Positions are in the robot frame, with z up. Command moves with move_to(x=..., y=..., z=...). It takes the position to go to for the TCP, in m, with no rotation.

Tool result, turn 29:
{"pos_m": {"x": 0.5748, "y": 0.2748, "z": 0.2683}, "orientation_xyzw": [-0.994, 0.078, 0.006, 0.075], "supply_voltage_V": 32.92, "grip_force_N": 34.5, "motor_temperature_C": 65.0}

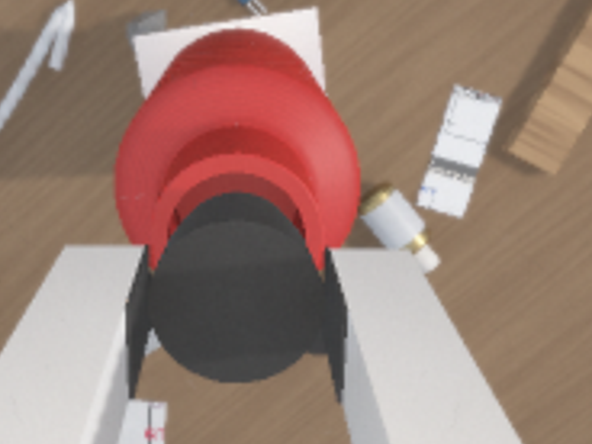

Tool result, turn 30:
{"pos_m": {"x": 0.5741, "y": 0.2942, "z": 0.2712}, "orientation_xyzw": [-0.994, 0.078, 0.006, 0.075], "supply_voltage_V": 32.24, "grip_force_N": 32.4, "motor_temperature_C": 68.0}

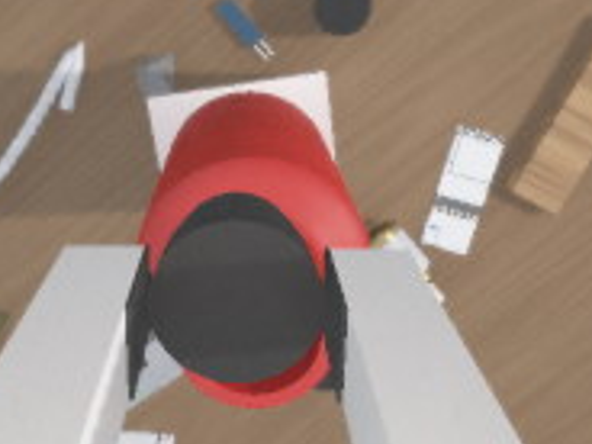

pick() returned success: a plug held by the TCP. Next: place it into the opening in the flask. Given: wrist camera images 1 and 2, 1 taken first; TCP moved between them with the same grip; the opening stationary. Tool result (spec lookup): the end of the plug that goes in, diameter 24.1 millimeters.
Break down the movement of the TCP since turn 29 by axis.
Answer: {"x": -0.0007, "y": 0.0194, "z": 0.0029}
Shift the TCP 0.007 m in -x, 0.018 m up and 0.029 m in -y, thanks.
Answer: move_to(x=0.5671, y=0.2652, z=0.2892)
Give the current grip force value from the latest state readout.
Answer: 32.4 N
